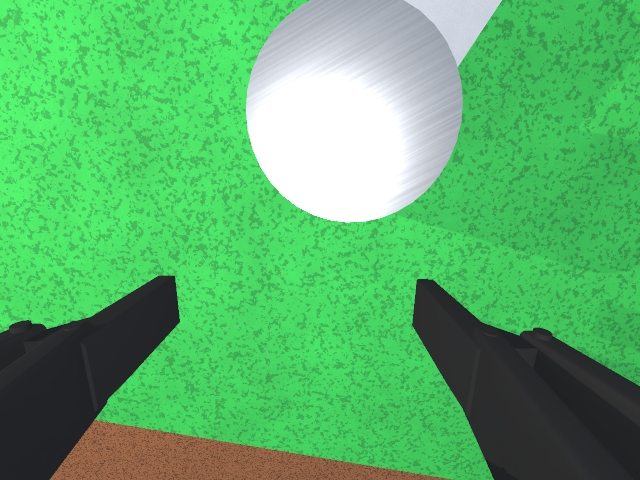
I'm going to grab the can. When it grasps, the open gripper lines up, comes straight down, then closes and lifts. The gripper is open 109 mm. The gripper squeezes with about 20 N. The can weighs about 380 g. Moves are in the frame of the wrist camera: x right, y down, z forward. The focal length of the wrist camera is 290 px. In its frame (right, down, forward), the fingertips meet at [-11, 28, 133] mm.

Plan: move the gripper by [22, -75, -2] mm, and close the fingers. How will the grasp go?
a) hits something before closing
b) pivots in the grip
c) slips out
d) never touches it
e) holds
e

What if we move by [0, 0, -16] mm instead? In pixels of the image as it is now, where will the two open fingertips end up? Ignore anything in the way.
[158, 307] and [426, 311]

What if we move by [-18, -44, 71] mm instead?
[201, 216] and [356, 218]
